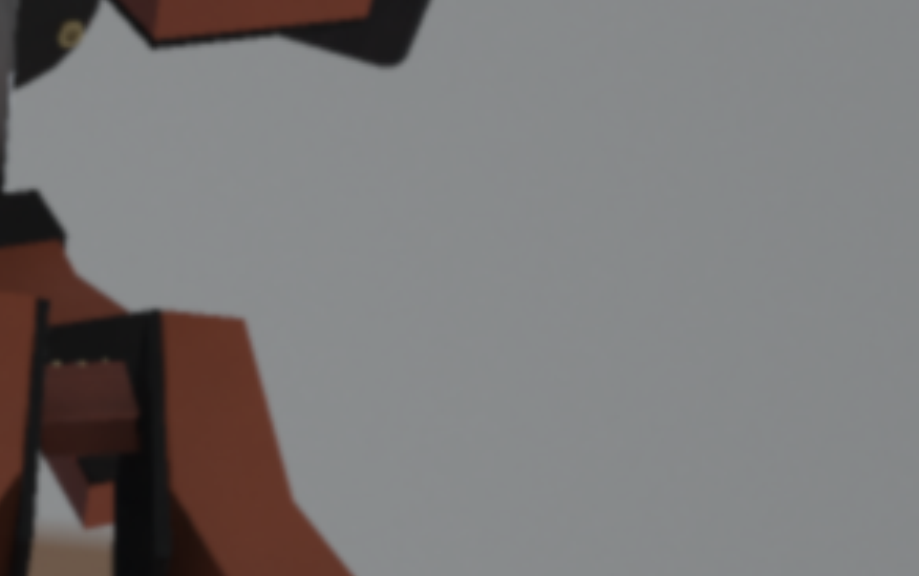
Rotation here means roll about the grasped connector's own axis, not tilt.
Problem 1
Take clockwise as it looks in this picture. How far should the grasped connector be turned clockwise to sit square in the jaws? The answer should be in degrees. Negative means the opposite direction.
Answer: 10

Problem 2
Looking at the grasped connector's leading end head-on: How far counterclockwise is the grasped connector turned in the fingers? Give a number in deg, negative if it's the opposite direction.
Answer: -10

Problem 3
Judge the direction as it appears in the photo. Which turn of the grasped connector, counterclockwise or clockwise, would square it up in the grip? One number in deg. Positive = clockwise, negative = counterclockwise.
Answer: 10

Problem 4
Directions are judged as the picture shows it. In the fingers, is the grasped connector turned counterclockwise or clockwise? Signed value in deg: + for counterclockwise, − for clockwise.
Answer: 10

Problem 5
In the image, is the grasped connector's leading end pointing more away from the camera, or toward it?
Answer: Away
